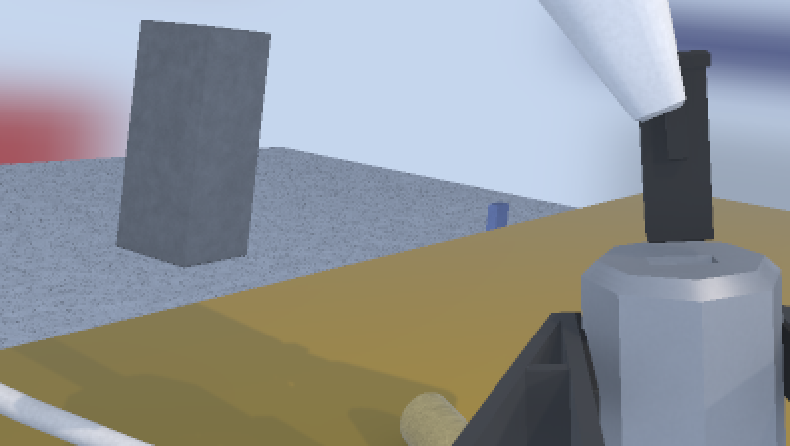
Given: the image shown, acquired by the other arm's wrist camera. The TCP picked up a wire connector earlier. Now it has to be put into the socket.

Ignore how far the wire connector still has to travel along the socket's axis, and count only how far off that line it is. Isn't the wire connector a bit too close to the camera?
No

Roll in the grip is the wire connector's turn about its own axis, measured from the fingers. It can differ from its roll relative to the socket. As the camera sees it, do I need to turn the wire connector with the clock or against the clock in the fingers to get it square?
with

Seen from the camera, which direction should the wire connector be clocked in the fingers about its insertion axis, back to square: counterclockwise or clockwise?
clockwise

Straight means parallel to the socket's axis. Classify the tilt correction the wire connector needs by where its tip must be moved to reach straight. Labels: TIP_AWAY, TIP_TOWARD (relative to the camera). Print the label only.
TIP_TOWARD

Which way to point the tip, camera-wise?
Toward the camera.

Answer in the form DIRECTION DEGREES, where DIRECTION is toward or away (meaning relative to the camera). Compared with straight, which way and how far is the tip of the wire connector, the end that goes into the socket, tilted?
away 6
